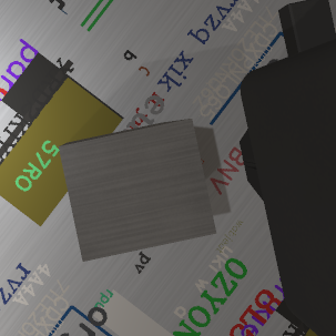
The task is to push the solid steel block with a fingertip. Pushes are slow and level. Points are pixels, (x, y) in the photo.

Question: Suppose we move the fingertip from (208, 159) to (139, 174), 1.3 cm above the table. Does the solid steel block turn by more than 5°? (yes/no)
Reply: no

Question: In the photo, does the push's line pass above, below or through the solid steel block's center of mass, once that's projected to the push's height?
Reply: Through it
